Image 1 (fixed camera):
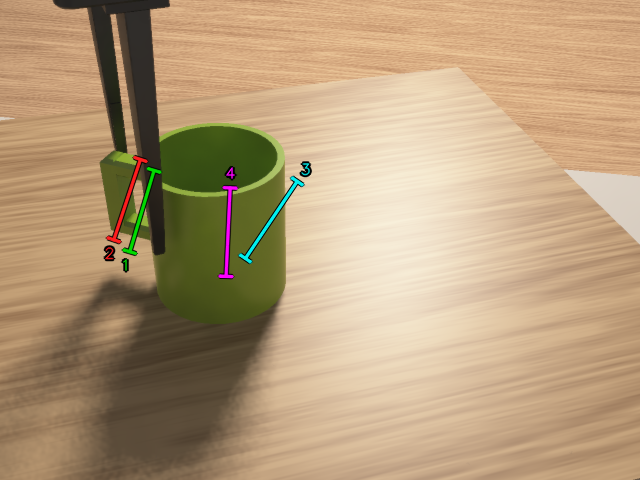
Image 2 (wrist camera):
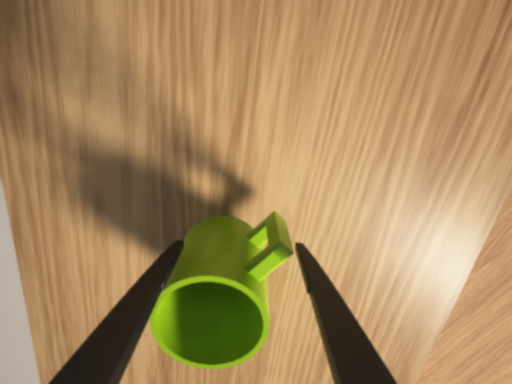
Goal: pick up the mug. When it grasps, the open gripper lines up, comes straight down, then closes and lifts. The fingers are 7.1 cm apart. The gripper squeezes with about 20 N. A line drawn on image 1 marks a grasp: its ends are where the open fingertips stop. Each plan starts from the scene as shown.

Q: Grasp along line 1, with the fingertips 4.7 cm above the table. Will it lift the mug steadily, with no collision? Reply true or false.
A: true

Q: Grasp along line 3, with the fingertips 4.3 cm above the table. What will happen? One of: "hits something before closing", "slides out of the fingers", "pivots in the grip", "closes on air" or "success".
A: slides out of the fingers
